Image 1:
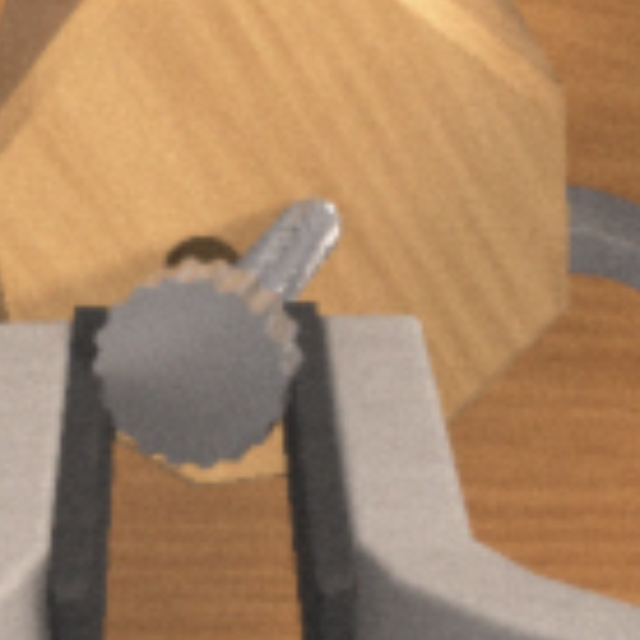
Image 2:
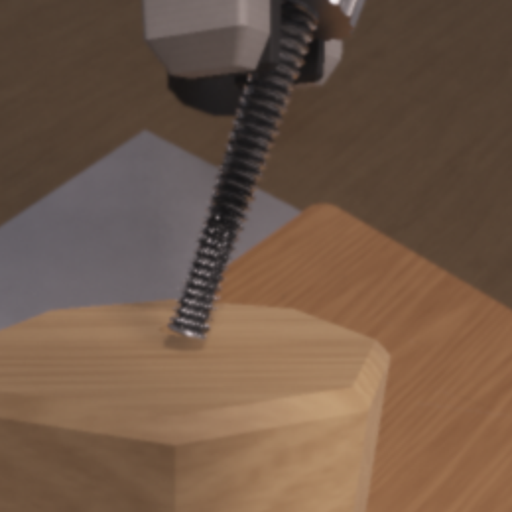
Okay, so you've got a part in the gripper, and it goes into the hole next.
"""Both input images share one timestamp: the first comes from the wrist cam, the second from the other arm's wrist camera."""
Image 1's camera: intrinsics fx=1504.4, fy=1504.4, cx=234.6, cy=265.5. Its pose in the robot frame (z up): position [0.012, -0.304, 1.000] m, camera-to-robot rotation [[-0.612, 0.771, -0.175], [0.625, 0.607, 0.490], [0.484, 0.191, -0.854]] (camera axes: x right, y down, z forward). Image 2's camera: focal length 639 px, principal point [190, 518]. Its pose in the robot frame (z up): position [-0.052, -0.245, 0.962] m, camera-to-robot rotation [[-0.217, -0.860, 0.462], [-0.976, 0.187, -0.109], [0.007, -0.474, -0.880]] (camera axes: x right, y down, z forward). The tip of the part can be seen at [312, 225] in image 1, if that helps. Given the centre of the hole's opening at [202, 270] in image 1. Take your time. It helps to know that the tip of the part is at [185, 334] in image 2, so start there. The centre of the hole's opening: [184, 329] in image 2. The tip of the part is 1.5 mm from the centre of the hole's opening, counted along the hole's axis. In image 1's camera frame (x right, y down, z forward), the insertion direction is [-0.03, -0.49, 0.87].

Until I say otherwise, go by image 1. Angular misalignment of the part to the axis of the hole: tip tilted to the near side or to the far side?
Far side
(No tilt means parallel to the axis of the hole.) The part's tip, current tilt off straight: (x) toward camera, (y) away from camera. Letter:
y
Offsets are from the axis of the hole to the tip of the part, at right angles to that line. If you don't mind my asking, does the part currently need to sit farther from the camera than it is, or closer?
farther
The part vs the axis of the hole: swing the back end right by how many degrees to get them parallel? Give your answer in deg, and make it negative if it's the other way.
15
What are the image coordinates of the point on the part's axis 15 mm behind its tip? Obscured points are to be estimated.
[259, 289]
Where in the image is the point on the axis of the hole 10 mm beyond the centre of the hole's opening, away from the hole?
[205, 351]
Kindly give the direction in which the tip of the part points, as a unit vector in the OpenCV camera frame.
[0.25, -0.26, 0.93]
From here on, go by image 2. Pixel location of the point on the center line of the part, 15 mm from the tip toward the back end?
[245, 159]
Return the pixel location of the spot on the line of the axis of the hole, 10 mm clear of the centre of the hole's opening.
[183, 224]
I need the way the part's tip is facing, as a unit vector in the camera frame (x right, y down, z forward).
[-0.33, 0.87, 0.35]
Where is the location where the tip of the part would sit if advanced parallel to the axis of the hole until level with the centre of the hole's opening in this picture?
[185, 351]
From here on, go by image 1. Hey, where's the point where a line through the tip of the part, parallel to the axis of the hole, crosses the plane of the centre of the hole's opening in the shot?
[310, 214]
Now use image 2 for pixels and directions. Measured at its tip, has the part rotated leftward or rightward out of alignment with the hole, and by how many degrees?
Leftward, 20°
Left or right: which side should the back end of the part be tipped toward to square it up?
Left
